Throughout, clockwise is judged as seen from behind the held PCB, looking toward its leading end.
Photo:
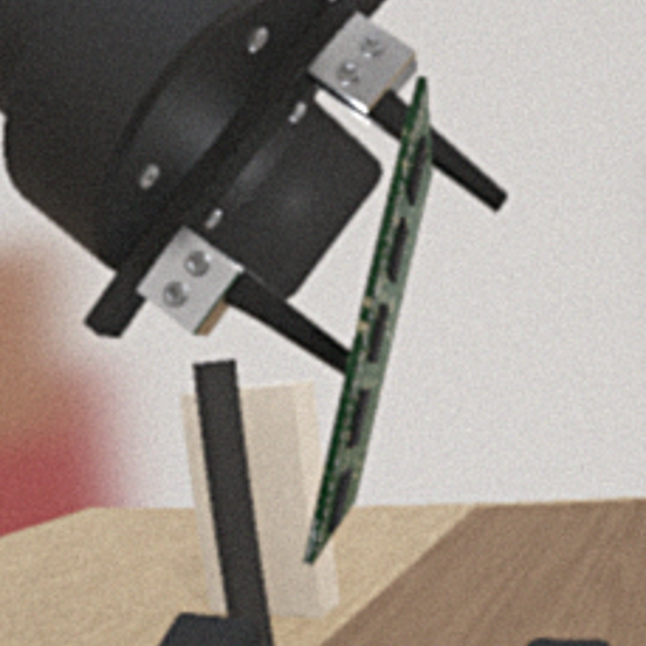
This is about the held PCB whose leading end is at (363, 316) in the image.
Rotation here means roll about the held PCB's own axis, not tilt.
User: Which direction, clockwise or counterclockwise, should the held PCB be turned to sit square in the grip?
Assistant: counterclockwise
